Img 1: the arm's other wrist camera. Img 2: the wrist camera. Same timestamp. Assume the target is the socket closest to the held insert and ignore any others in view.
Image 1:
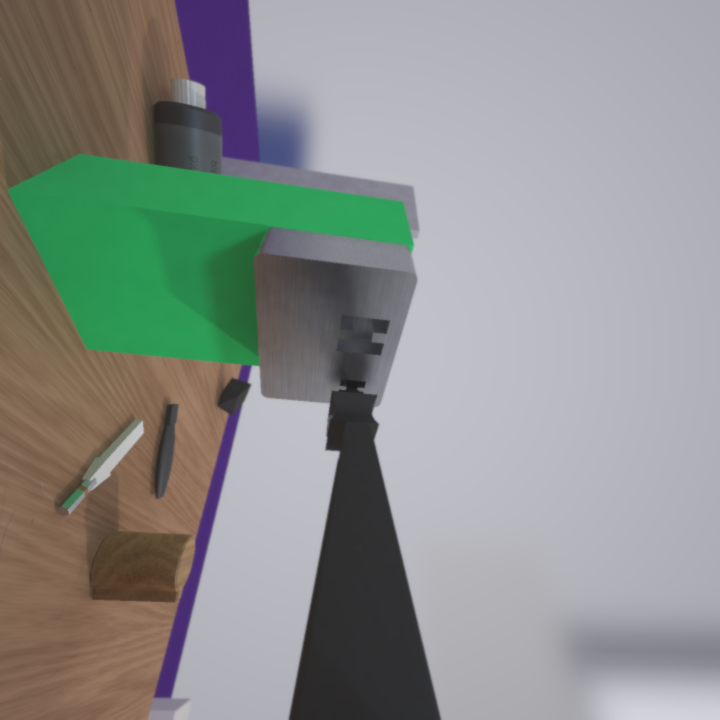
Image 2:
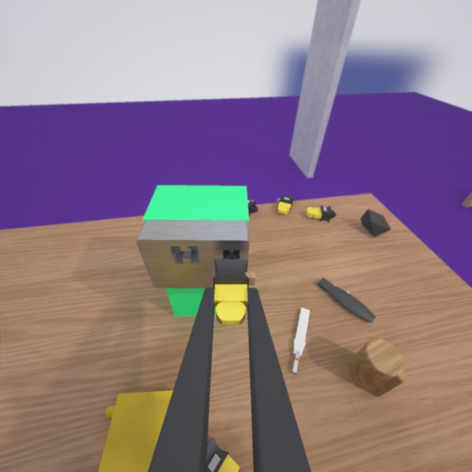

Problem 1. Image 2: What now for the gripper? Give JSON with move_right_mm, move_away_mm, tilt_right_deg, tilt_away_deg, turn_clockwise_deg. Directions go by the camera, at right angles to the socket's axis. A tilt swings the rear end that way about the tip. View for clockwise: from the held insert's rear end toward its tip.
{"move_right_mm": 0.0, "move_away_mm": 0.0, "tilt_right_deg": 0, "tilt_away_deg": 0, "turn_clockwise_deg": 0}
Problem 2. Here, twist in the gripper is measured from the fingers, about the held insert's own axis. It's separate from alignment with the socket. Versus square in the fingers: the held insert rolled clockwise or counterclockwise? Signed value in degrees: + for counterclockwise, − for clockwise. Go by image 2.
0
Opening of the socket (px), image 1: [351, 388]
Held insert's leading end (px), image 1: [351, 391]
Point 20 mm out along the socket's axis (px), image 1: [351, 428]
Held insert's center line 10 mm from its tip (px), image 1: [351, 410]
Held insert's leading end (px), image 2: [231, 257]
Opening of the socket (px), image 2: [231, 255]
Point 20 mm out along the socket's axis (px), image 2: [231, 281]
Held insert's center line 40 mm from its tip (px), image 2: [230, 316]
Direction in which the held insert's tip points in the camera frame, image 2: [0.00, -0.68, 0.73]
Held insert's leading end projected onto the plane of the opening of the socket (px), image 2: [231, 255]
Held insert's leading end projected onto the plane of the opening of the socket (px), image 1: [351, 388]
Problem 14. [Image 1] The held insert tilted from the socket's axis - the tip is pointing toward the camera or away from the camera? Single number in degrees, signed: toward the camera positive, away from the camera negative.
0
